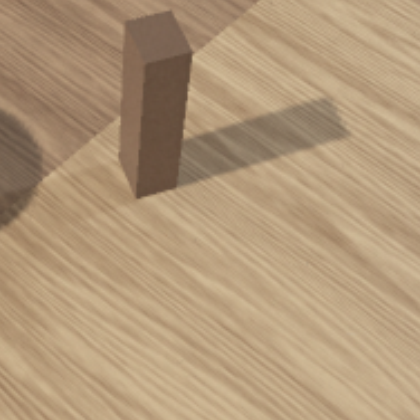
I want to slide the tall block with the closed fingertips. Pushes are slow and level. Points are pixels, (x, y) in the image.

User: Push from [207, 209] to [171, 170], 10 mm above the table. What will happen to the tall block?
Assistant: It slides, and turns counterclockwise by about 20° (seen from above).
